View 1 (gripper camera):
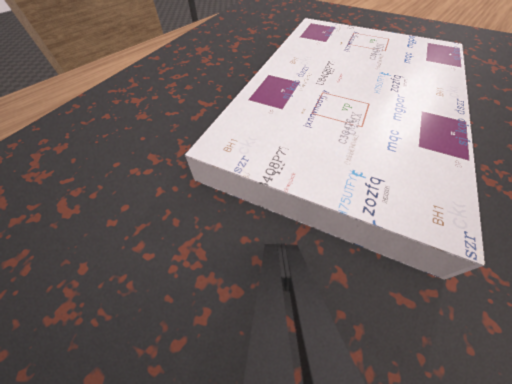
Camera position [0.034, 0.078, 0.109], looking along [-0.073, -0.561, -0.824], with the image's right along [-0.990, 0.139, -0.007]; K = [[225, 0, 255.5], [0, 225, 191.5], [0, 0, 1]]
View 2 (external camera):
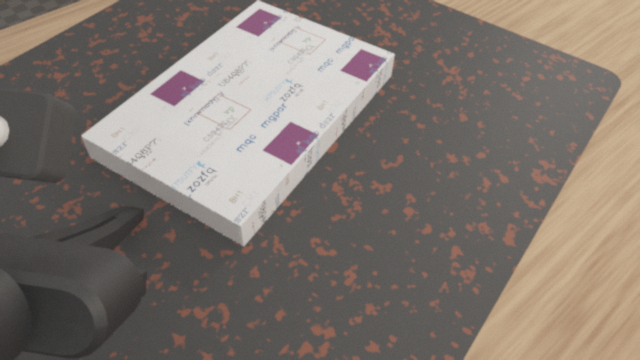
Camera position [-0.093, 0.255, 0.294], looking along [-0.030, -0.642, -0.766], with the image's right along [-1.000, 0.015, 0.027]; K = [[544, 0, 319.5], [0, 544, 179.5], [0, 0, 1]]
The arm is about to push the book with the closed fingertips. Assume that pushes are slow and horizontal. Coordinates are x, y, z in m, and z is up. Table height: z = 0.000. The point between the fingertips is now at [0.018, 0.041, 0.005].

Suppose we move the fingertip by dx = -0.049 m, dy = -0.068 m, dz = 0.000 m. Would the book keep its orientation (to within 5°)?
Yes

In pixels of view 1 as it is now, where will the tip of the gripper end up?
[332, 141]

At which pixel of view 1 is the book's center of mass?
[349, 101]

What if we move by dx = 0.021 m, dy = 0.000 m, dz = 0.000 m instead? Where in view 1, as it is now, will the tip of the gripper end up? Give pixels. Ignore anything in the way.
[235, 255]
